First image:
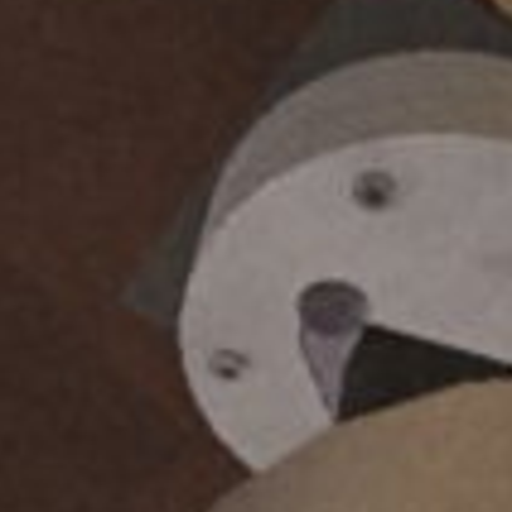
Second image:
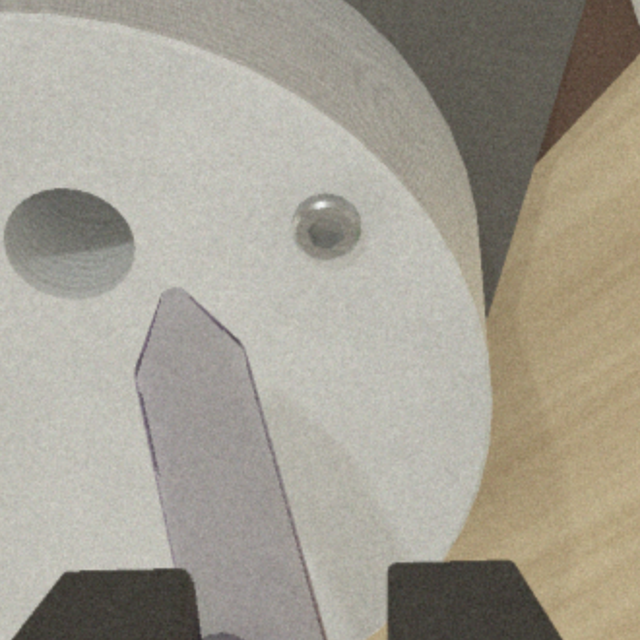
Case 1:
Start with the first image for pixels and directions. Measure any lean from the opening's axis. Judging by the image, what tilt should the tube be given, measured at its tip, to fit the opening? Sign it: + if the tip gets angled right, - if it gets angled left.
16°
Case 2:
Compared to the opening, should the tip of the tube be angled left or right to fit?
Right.
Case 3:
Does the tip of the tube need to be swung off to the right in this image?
Yes.
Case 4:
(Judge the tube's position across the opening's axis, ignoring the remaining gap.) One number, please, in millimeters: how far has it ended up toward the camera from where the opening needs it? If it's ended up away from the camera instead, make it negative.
+12.8 mm
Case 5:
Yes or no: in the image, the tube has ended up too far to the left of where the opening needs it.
Yes
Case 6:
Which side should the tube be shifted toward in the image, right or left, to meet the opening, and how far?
Right, 2.2 mm
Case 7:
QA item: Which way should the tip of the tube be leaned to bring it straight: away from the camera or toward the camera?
The tip should be leaned 12° toward the camera.
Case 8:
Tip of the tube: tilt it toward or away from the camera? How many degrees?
Toward, 12°
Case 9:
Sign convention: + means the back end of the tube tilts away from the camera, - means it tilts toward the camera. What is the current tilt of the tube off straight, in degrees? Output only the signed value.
-12
